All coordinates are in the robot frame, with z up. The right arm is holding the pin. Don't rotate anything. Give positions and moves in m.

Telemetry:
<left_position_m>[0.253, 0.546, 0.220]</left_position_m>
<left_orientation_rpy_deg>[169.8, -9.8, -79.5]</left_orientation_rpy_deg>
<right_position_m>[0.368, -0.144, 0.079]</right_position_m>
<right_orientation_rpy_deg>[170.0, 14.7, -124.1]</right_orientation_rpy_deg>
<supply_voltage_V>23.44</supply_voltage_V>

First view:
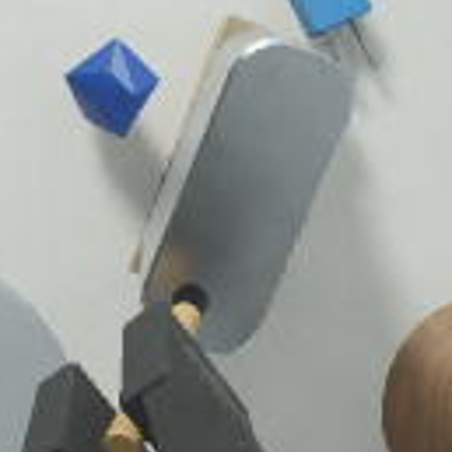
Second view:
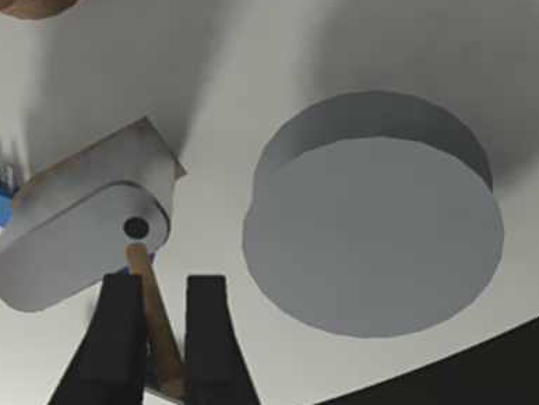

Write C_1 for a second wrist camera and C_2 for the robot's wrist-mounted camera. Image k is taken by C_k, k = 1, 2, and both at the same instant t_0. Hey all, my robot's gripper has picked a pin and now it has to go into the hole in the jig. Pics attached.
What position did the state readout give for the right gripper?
[0.368, -0.144, 0.079]
